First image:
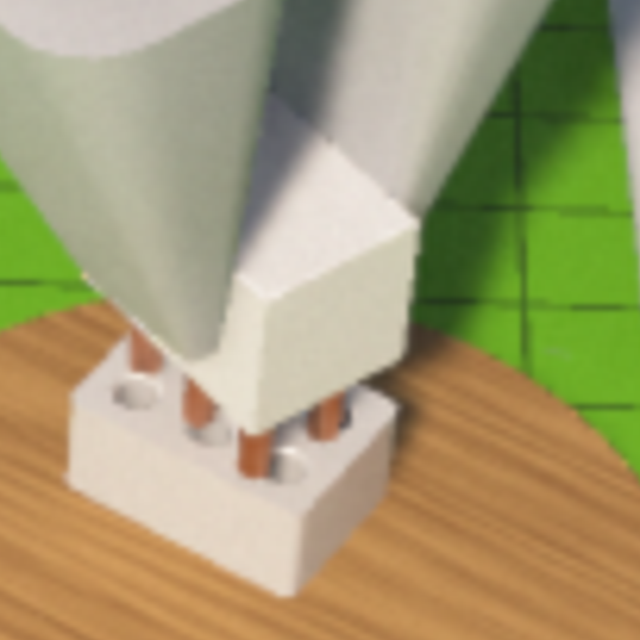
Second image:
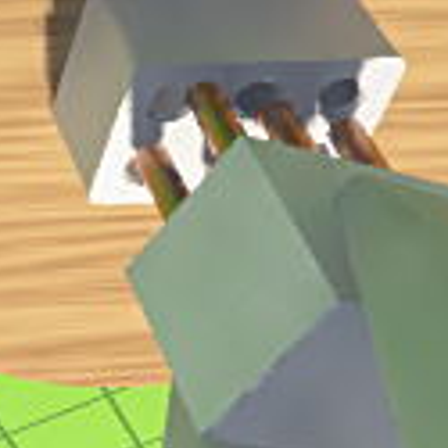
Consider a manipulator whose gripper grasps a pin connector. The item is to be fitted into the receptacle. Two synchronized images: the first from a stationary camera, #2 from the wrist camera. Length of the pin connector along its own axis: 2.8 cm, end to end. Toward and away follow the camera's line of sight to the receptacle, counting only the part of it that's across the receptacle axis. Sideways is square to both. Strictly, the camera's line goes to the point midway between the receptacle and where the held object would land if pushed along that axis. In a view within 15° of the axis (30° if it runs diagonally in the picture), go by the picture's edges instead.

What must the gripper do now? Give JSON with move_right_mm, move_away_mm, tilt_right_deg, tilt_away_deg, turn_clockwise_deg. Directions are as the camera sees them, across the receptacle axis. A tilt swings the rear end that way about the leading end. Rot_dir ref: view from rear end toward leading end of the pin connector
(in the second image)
{"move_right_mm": 0.2, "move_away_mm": -0.3, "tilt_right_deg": 0, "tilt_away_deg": 0, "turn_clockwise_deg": -19}
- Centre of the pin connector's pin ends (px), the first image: (233, 397)
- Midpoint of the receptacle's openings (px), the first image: (234, 402)
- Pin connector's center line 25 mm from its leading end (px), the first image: (251, 201)
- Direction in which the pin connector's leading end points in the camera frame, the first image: [0.00, 0.63, 0.77]
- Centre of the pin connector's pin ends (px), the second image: (247, 143)
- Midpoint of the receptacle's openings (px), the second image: (243, 133)
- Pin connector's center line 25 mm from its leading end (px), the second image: (378, 367)
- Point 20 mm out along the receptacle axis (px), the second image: (344, 304)
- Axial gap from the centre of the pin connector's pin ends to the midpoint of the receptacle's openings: 1.0 mm
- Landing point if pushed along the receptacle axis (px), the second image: (243, 135)
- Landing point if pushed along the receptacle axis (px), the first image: (232, 404)
